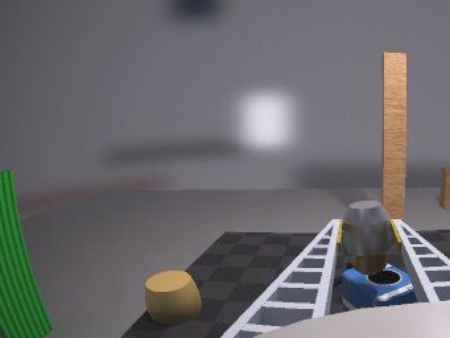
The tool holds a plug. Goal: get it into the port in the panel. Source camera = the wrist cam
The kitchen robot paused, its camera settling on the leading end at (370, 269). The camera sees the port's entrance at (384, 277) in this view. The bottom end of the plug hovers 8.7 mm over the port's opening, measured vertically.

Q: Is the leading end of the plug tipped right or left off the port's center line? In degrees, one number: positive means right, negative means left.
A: 5.2
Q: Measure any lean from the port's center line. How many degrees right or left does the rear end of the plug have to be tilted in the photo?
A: 5.2° right.
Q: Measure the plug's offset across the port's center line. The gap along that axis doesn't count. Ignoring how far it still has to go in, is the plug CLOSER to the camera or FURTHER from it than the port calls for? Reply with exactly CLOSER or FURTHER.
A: CLOSER
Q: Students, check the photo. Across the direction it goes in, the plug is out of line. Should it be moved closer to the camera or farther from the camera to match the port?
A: Farther
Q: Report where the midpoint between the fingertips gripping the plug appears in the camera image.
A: (366, 223)
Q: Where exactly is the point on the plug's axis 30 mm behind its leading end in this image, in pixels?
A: (365, 217)
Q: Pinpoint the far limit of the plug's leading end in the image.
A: (370, 264)
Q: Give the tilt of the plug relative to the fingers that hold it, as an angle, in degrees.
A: 89.3°
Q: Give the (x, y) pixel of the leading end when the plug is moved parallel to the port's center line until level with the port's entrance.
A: (370, 283)
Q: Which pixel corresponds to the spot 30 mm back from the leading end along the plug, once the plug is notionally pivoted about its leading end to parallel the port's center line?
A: (371, 217)
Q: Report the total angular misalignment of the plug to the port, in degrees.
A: 5.3°
